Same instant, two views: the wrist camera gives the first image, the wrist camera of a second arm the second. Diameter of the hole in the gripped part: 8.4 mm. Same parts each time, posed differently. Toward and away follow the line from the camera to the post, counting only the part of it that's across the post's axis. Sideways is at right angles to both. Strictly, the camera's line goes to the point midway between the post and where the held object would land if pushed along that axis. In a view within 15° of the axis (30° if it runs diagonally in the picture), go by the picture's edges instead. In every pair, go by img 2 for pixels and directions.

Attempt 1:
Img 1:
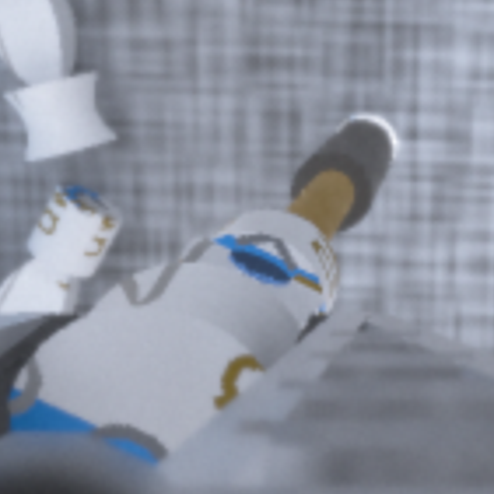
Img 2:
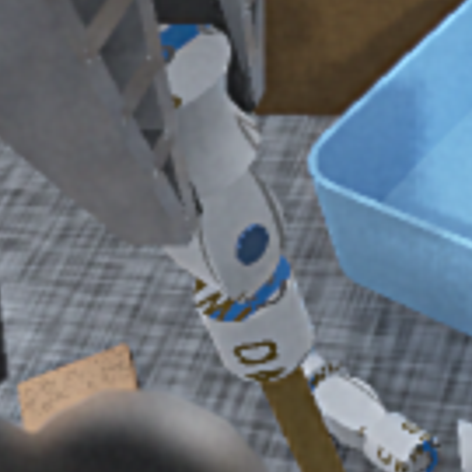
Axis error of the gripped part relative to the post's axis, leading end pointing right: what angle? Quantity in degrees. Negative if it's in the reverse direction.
0
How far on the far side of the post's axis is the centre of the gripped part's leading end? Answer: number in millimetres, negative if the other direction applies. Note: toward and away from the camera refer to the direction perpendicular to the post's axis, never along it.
-0.1
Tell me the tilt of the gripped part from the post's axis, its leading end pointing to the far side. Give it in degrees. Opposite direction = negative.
0
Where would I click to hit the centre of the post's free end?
(277, 366)
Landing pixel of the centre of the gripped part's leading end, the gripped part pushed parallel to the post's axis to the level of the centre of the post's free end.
(277, 366)
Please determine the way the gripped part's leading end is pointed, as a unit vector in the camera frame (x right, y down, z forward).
[0.11, 0.69, 0.71]

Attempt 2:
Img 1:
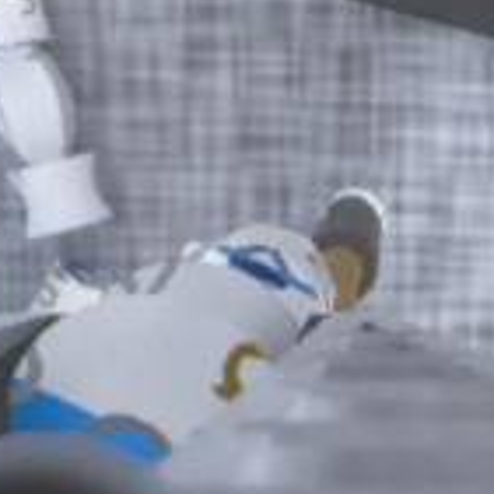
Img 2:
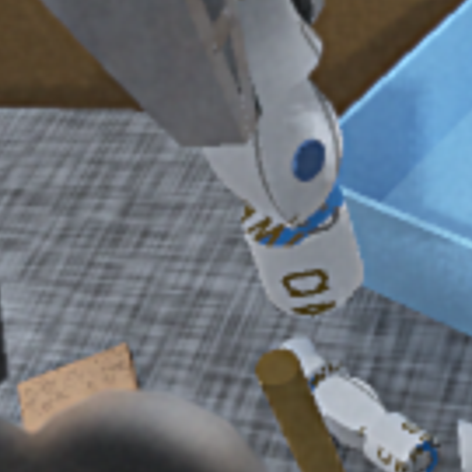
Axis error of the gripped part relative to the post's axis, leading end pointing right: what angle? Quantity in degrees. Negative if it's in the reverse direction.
-1
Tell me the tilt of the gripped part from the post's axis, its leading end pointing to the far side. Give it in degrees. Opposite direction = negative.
-2
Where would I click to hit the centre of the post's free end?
(277, 366)
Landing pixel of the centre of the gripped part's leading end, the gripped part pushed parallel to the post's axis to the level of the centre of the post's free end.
(339, 347)
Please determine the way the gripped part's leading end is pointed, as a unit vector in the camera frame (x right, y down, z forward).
[0.10, 0.72, 0.68]

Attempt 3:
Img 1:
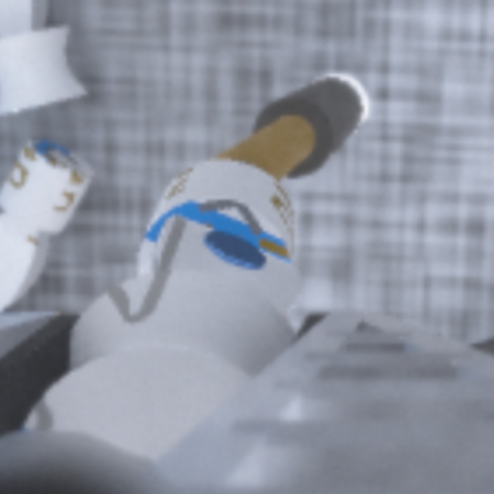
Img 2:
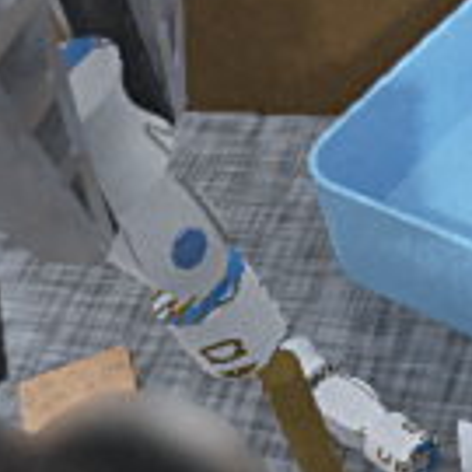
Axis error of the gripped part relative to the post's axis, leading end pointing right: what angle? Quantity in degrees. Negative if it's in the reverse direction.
10
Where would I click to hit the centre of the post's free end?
(277, 366)
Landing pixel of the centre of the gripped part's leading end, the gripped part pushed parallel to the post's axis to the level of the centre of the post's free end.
(258, 374)
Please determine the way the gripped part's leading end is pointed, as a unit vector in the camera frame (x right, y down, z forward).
[0.27, 0.61, 0.74]

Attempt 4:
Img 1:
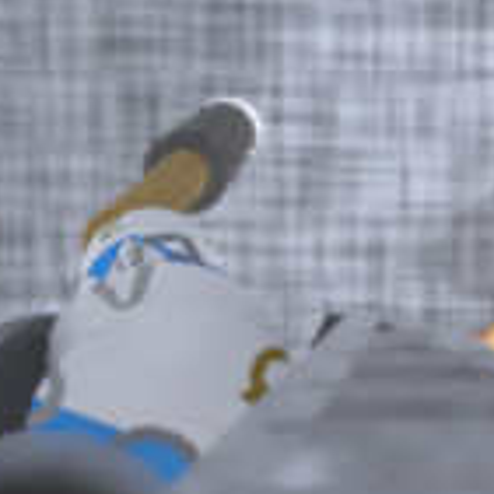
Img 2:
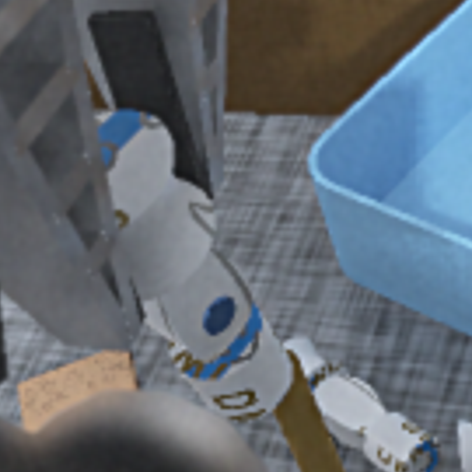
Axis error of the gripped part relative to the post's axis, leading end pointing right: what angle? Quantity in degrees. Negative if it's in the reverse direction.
6
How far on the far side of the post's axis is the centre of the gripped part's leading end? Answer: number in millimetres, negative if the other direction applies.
-1.3
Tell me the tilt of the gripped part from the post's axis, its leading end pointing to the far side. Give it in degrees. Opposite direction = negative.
8
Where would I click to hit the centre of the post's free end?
(277, 366)
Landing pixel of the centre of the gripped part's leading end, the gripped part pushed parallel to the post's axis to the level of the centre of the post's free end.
(250, 384)
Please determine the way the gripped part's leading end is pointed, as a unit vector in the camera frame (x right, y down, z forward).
[0.14, 0.55, 0.82]

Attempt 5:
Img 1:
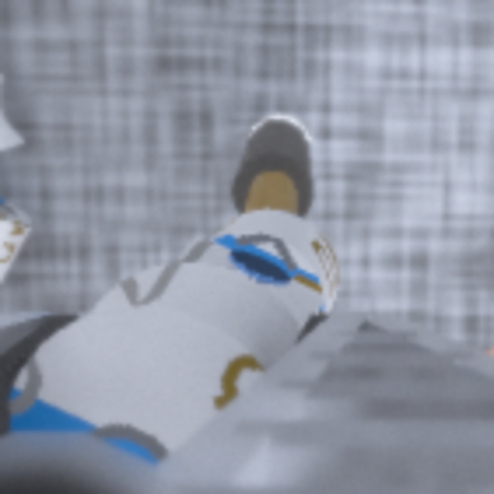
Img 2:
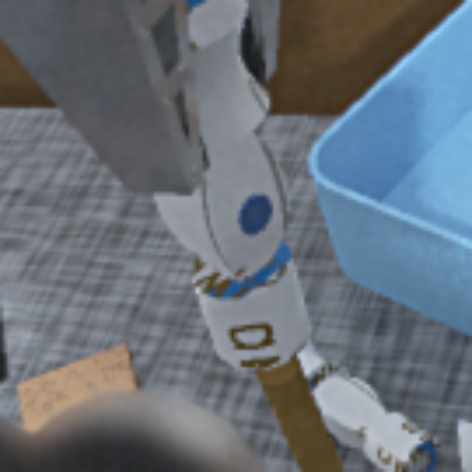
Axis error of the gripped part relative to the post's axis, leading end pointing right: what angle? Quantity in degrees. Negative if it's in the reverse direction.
-5
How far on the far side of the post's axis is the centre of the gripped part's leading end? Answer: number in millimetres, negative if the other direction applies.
-1.5
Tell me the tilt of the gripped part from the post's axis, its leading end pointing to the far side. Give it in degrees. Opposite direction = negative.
-6
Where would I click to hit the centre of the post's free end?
(277, 366)
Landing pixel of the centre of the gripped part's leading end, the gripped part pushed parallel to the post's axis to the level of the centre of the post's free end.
(278, 372)
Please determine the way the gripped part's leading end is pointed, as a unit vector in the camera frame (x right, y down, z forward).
[0.08, 0.78, 0.62]

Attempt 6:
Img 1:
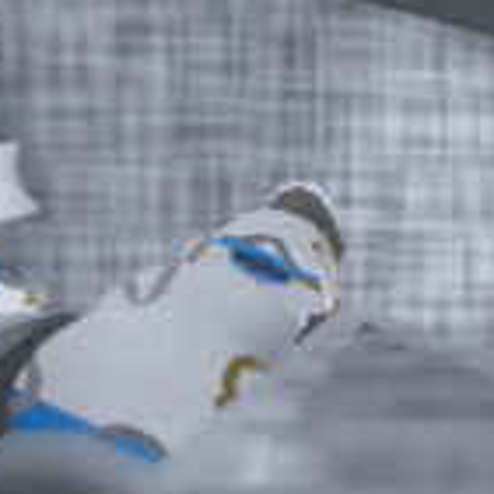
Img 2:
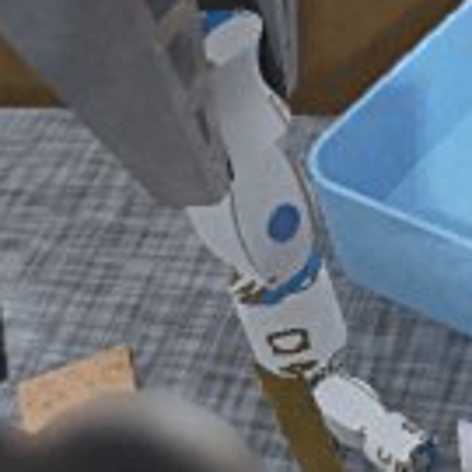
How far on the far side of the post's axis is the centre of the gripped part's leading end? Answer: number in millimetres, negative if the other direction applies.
1.3
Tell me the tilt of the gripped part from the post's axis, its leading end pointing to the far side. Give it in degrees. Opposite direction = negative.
-9
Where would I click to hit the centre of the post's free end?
(277, 366)
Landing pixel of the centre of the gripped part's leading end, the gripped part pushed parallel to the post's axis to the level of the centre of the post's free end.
(304, 349)
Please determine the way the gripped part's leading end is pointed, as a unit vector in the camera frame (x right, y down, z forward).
[0.17, 0.79, 0.59]
